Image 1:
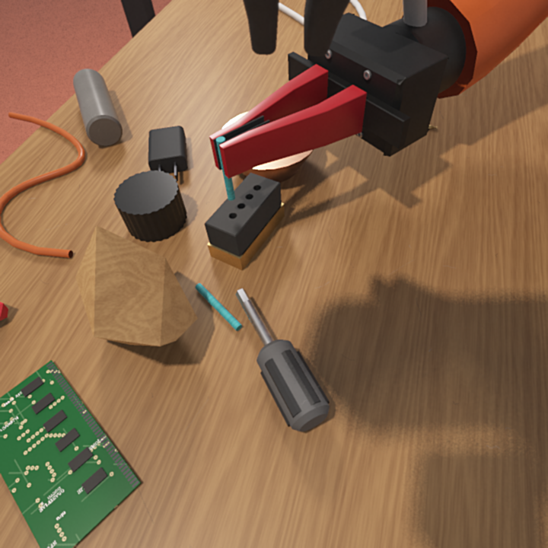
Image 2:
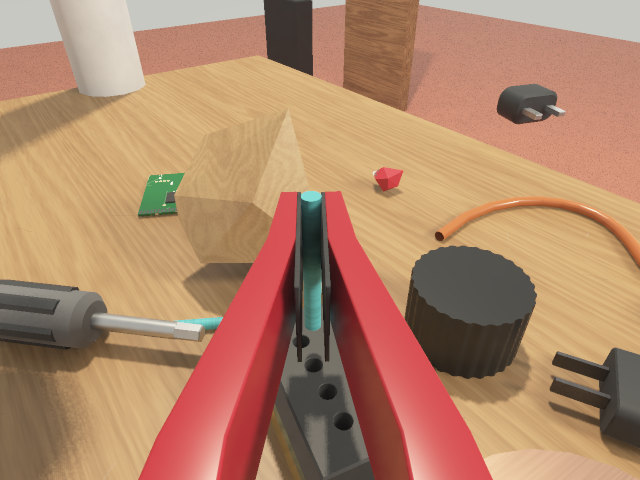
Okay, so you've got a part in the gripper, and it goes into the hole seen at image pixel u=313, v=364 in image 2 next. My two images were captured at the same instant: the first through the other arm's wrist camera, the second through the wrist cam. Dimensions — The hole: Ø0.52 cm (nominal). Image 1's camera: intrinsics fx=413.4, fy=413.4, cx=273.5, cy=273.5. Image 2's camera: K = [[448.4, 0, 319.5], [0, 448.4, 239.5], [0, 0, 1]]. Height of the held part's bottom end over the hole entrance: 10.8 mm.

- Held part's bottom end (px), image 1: (231, 198)
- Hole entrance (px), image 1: (241, 206)
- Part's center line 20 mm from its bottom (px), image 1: (226, 173)
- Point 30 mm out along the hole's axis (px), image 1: (235, 169)
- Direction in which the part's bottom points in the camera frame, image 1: [0.06, 0.59, 0.80]
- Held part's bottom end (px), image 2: (312, 324)
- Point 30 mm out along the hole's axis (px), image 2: (312, 289)
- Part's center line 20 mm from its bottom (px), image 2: (312, 272)
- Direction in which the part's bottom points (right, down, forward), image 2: [0.00, 0.81, 0.59]
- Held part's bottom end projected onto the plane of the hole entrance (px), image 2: (313, 349)
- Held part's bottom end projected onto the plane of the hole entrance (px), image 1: (233, 210)

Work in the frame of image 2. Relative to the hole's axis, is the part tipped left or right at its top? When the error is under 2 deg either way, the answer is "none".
none

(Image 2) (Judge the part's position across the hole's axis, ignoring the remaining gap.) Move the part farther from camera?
No

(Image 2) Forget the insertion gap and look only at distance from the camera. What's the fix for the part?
Move it toward the camera.

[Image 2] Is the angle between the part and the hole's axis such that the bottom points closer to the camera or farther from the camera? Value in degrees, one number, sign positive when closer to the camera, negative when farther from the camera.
0

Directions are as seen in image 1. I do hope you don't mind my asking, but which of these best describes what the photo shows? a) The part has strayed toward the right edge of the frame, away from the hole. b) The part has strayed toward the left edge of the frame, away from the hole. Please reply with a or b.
b

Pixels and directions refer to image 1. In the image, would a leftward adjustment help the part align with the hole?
No
